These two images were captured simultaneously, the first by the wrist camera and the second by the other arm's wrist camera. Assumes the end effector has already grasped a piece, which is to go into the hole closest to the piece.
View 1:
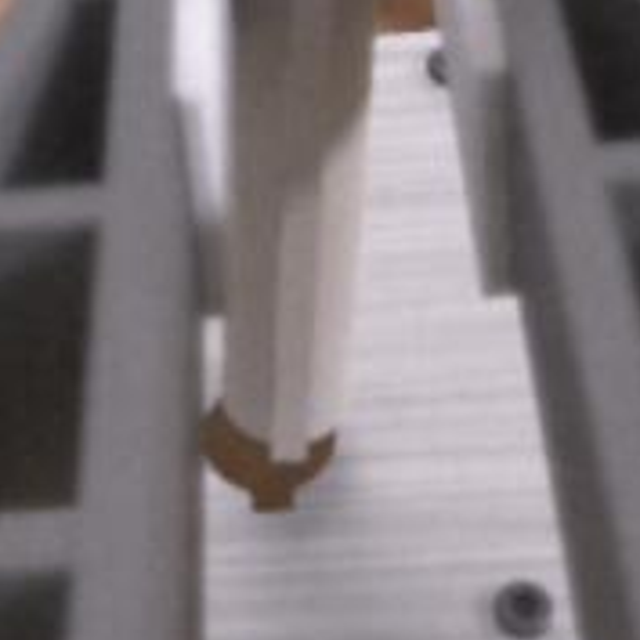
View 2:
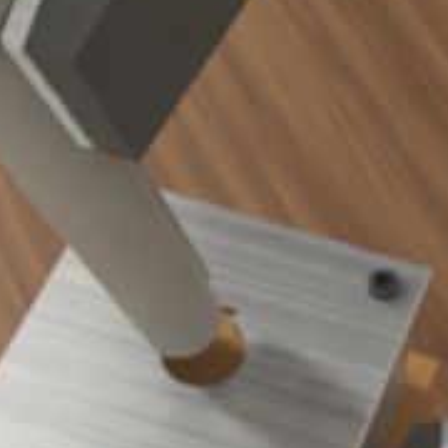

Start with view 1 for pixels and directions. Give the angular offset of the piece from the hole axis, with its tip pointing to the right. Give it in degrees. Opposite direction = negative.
-7

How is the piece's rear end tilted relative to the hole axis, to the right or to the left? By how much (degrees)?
right, 7°

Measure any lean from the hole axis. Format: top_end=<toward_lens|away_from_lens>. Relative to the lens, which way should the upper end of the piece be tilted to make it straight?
top_end=toward_lens

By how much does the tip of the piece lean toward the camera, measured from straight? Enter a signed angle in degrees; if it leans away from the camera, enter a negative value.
9°

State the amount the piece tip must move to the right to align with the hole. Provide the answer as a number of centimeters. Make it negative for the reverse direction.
-0.2

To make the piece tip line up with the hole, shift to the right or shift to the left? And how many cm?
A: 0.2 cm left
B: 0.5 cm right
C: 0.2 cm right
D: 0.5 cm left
A
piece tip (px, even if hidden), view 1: (284, 398)
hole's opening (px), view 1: (268, 434)
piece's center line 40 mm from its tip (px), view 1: (301, 33)
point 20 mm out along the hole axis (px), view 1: (248, 304)
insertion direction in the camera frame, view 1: [0.15, 0.66, 0.74]
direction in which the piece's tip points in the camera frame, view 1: [0.03, 0.78, 0.63]
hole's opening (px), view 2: (203, 349)
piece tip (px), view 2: (183, 321)
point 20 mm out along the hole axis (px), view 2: (177, 257)
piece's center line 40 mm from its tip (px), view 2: (44, 128)
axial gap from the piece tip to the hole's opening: 0.6 cm
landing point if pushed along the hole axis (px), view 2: (190, 345)
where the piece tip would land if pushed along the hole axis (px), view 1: (289, 433)
